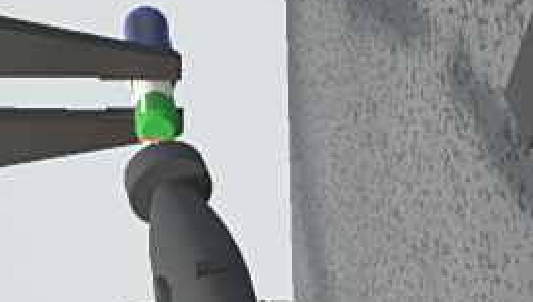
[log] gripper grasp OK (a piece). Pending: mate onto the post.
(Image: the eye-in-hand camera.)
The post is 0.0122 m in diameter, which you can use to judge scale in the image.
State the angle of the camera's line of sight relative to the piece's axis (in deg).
40
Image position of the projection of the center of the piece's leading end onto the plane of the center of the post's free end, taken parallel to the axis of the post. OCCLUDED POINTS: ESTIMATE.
x=159, y=127
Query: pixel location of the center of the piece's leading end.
x=164, y=173
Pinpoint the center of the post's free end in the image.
x=157, y=131
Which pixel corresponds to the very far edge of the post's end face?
x=159, y=144
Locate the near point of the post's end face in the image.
x=156, y=117
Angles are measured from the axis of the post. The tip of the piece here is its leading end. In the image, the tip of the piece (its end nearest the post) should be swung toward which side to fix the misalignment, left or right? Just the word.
right
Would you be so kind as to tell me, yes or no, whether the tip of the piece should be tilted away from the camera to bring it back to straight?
Yes
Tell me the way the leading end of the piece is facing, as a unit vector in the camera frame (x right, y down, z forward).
[-0.27, -0.63, 0.73]
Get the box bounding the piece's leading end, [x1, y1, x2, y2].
[122, 139, 204, 205]
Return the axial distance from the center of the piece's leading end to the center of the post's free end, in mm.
23.6
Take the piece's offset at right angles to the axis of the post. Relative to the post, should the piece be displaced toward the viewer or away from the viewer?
Away from the viewer
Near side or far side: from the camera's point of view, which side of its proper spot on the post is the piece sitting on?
Near side
